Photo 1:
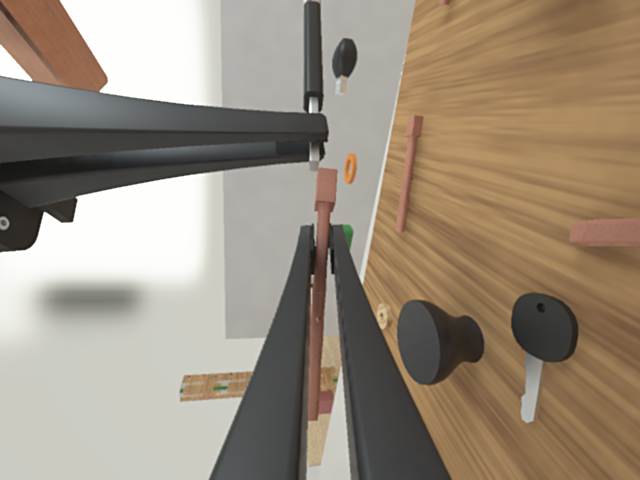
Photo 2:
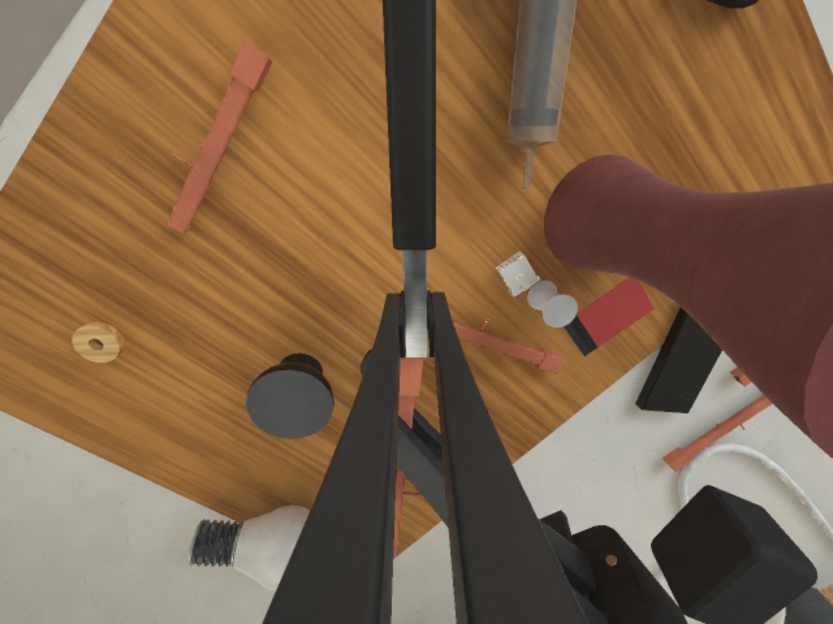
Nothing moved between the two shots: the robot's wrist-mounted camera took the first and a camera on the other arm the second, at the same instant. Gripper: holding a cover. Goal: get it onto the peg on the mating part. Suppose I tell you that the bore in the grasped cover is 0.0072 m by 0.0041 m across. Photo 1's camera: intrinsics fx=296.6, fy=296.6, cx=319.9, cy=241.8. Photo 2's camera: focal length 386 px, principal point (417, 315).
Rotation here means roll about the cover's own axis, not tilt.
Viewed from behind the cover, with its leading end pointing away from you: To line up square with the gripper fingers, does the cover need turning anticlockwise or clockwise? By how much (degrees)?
Anticlockwise, 4.9°
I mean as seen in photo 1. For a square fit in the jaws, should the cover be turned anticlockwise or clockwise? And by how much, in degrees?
Anticlockwise, 4.9°
